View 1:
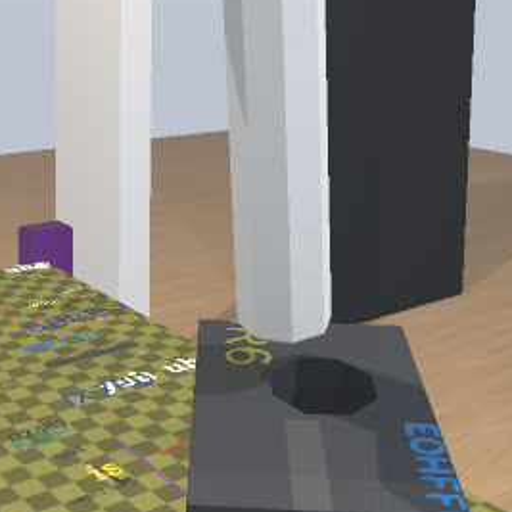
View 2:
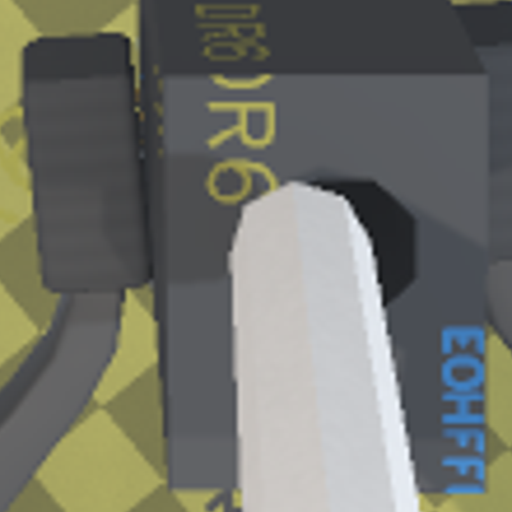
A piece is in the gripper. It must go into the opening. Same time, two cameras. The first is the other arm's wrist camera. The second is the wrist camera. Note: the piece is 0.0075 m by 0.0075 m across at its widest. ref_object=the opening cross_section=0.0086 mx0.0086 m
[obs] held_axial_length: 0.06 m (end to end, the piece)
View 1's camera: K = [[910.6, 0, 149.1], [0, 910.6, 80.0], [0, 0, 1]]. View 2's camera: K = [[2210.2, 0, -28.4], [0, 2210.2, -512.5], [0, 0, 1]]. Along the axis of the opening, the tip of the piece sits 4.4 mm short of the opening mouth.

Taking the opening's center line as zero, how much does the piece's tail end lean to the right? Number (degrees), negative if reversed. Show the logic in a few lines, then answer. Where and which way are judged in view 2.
Tip at (300, 244)
20 mm back along its center line: (320, 424)
If it were straight, that would be at (342, 425)
The difference has a component of 21.0 px to the left
At about 20.29 px/mm, that's 21.0 / 20.29 = 1.0 mm
Its tail end leans asin(1.0 / 20) = 3° that way, so its tip points to the right
Answer: -3
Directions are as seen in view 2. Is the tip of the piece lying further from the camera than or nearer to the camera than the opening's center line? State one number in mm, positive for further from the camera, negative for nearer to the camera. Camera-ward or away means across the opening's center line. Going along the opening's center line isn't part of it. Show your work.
View 2: tip at (300, 244), opening at (345, 248)
View 1: tip at (284, 323), opening at (322, 384)
Let g be the gap along the axis, d the offset away from view 2's camera, and s the offset to the right in view 2
s ≈ -2.6 mm
In view 2 it looks -0.8 mm out along the axis: 0.43 g + 0.9 d + 0.02 s = -0.8
In view 1 it looks 4.7 mm out along the axis: 0.85 g - 0.49 d + 0.18 s = 4.7
Solving: g = 4.4 mm, d = -2.9 mm
Answer: -2.9
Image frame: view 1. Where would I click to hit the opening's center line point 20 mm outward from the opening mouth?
(331, 160)
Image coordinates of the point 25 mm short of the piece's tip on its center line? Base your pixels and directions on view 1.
(275, 39)
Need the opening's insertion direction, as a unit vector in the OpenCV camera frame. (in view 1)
[0.01, 0.97, 0.23]
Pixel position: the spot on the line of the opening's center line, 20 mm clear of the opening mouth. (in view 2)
(394, 422)
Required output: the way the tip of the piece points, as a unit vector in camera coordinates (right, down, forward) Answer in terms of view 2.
[0.10, -0.10, 0.99]
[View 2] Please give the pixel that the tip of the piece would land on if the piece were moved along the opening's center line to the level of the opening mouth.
(292, 212)
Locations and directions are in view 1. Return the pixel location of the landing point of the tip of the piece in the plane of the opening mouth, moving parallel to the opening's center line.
(283, 368)
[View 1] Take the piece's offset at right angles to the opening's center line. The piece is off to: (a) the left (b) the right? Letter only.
a
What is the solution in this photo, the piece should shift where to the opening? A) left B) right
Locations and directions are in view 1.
B
